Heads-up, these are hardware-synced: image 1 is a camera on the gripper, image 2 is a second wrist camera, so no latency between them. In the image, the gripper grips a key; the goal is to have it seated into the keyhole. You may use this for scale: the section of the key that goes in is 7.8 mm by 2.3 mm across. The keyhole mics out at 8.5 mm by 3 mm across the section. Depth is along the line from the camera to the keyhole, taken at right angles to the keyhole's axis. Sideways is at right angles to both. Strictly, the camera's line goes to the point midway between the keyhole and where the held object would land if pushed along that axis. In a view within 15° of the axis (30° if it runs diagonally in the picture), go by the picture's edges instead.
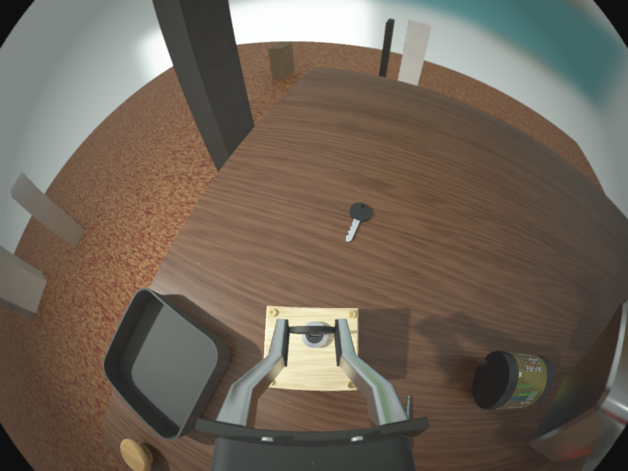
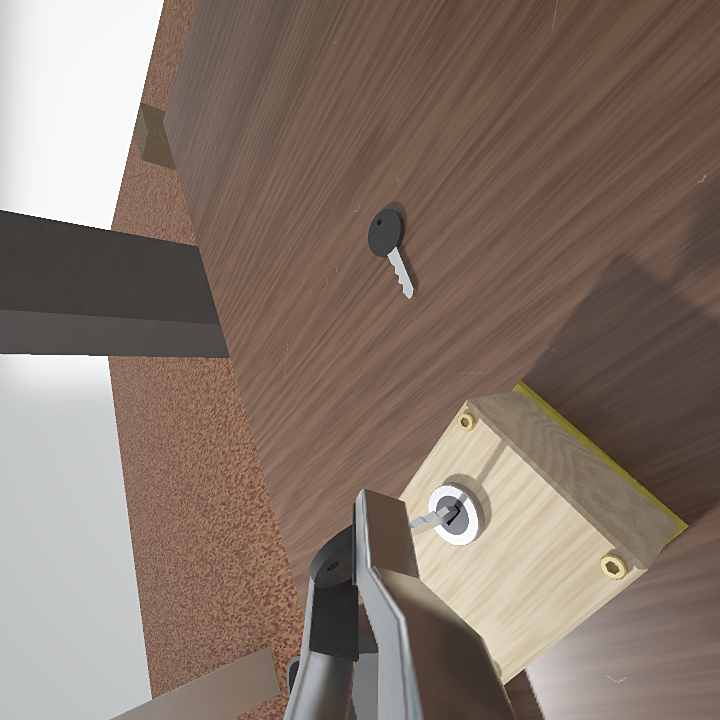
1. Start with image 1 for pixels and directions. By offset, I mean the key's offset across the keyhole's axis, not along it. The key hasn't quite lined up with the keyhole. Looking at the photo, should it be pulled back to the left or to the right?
It should be pulled back to the left.
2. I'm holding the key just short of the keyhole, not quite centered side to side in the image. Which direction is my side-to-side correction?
Leftward.
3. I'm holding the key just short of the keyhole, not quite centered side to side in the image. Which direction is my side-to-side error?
Rightward.
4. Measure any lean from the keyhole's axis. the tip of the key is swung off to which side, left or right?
right
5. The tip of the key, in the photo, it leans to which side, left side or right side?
right
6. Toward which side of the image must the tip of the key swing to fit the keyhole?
Left
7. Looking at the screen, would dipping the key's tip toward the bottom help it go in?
No
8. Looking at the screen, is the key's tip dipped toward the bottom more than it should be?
Yes
